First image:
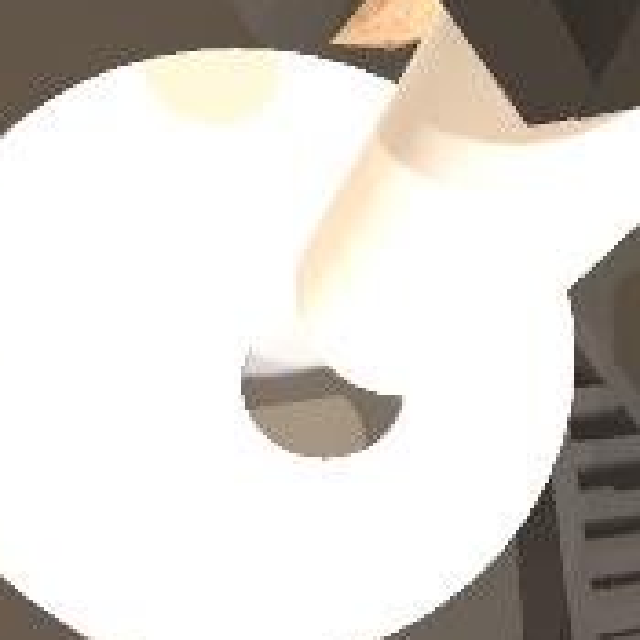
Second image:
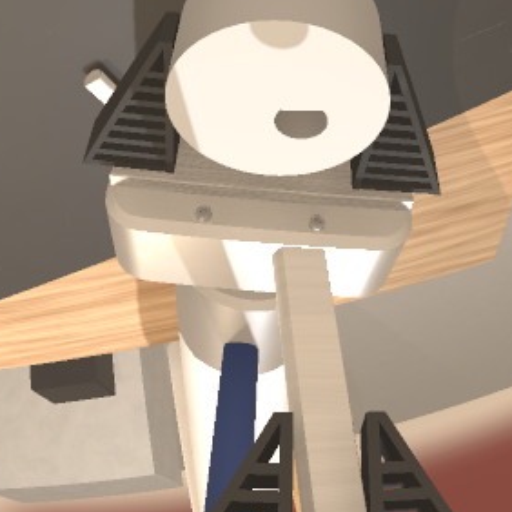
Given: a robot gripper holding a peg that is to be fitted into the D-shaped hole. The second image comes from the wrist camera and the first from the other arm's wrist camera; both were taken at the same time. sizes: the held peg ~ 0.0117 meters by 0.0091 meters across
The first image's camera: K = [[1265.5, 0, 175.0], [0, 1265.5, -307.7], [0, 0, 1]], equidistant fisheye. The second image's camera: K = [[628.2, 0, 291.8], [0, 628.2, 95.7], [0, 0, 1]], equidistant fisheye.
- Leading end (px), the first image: (399, 295)
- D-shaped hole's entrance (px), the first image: (324, 381)
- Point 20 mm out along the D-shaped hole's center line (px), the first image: (357, 307)
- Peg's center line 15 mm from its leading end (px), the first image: (491, 182)
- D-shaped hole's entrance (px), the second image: (301, 121)
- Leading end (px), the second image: (298, 254)
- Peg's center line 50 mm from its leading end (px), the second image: (329, 483)
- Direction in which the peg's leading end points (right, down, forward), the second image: [-0.11, -0.72, 0.69]
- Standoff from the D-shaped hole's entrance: 35 mm
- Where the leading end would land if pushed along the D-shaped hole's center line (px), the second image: (299, 132)
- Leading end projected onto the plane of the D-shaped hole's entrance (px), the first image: (328, 430)
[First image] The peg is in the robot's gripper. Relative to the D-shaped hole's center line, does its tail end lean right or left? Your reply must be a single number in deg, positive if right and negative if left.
7
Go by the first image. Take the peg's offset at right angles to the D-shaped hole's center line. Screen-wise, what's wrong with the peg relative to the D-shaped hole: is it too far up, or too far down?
It's too far down on the screen.
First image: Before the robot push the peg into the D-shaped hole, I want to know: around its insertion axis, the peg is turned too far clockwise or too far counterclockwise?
Too far clockwise
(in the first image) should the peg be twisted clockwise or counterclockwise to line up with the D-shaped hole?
counterclockwise
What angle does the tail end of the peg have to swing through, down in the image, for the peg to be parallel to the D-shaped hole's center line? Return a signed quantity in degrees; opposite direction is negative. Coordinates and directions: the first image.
1
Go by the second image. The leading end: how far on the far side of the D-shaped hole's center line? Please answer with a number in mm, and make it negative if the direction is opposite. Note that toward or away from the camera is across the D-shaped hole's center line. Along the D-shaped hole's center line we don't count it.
4
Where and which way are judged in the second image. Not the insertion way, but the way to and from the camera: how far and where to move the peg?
4 mm closer to the camera
